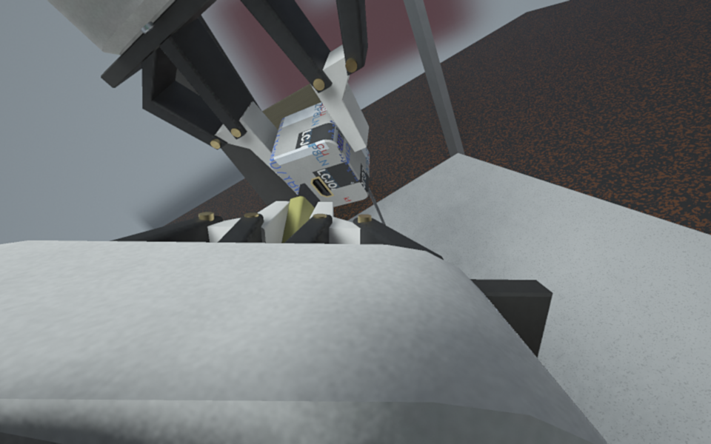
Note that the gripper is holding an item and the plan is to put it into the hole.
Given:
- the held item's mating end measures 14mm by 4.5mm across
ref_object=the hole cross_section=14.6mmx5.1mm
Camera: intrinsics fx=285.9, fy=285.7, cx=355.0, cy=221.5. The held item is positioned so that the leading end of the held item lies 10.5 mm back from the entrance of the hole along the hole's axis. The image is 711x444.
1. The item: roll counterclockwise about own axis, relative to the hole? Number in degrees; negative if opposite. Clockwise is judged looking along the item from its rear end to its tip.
0
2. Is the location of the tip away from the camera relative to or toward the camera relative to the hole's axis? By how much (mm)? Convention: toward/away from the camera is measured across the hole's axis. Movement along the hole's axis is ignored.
toward, 8 mm
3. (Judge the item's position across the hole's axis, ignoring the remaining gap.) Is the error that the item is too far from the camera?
No
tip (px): [309, 192]
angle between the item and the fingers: 40°
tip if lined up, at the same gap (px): [319, 203]
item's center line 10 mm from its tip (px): [306, 209]
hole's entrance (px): [321, 188]
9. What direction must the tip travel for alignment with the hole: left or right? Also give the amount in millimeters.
right, 6 mm
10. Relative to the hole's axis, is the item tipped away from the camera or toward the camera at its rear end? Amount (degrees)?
0°
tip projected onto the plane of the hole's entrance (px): [311, 176]
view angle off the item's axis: 52°
